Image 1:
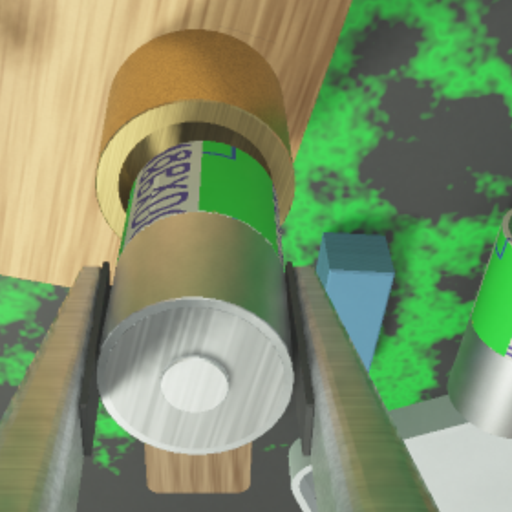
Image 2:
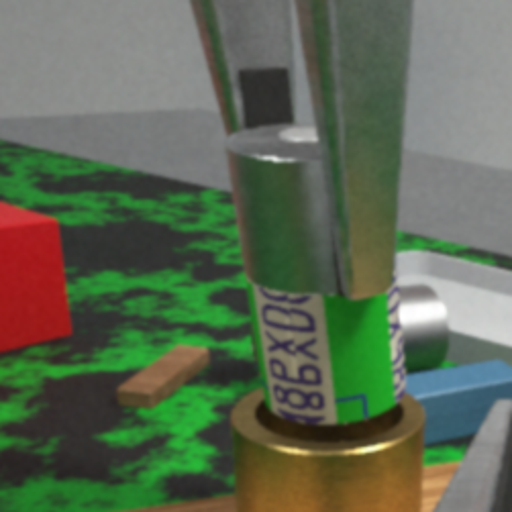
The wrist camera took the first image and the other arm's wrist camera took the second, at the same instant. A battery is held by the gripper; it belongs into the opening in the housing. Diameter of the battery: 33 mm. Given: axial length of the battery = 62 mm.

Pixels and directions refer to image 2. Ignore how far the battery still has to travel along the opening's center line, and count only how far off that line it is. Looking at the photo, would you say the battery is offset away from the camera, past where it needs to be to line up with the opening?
Yes

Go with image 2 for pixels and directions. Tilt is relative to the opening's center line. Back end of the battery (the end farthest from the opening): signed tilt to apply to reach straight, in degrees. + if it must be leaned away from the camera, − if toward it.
5°

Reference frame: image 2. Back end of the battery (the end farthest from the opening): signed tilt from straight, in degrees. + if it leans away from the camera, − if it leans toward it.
-5°

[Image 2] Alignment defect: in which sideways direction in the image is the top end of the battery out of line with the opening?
Left

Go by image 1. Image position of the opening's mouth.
(195, 189)

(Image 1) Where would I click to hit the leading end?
(203, 209)

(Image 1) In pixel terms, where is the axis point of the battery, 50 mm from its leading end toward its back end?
(196, 342)

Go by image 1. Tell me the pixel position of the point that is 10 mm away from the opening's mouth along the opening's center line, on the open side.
(195, 215)

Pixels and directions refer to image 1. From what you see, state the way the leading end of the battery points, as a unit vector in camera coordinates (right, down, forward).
[0.03, -0.53, 0.85]

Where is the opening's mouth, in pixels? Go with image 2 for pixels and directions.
(331, 411)

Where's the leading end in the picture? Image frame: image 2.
(336, 391)

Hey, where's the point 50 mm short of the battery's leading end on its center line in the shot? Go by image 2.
(314, 190)

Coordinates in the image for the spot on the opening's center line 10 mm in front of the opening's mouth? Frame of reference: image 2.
(331, 373)

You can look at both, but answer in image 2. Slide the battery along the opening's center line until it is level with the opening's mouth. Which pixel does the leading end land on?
(336, 406)

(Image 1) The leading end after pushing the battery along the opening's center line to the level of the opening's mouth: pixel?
(203, 199)
